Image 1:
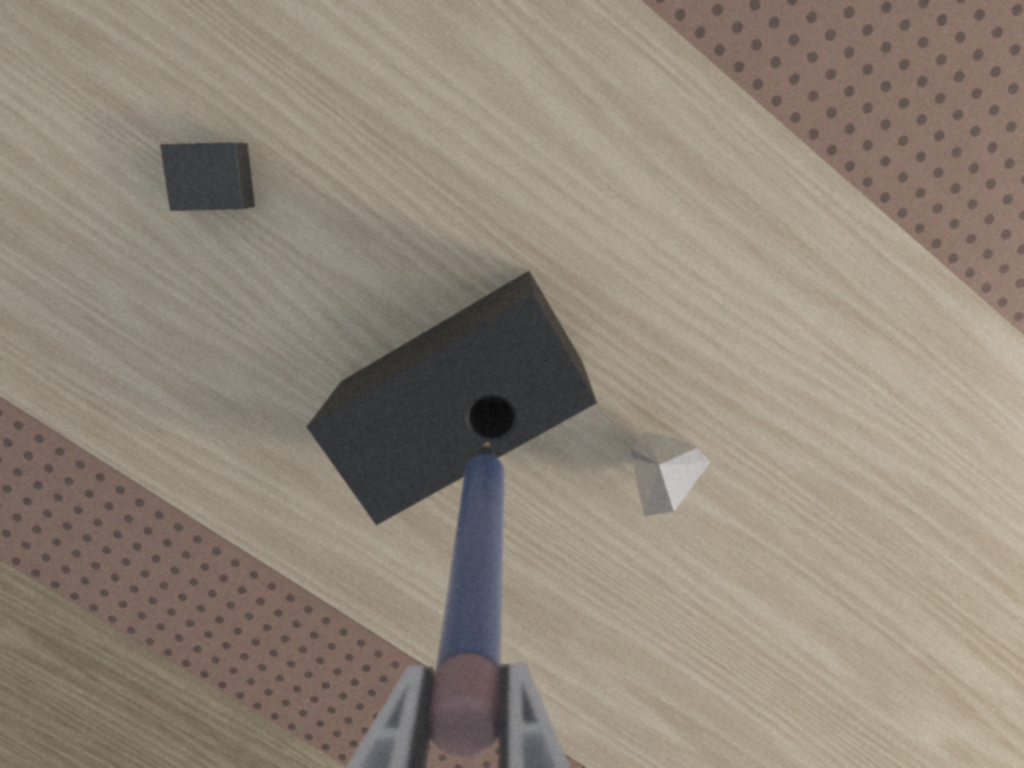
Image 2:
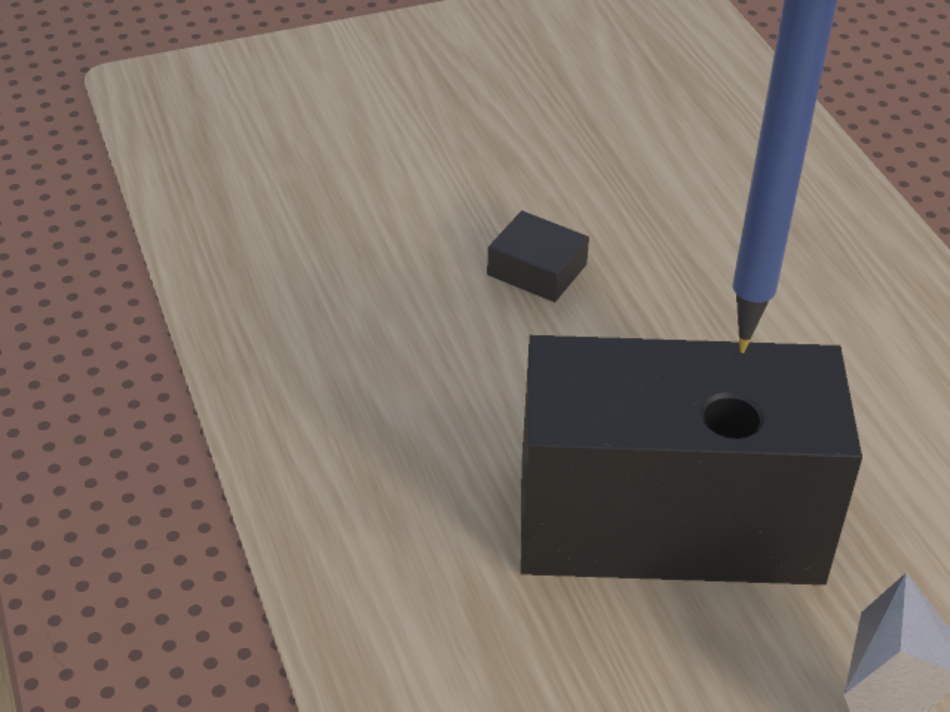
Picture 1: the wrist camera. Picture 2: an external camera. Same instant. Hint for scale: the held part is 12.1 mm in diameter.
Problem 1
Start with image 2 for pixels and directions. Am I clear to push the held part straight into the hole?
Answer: Yes. It's lined up and straight, so slide it straight in.
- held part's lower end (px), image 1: (487, 444)
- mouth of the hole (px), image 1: (491, 418)
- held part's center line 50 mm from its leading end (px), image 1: (481, 510)
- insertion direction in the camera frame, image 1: [-0.01, -0.28, 0.96]
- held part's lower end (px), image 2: (742, 351)
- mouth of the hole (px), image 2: (732, 415)
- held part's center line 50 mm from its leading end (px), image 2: (768, 214)
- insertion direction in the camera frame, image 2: [-0.02, 0.71, 0.70]
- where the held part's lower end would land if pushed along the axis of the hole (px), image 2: (730, 414)
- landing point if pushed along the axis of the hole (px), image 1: (489, 418)
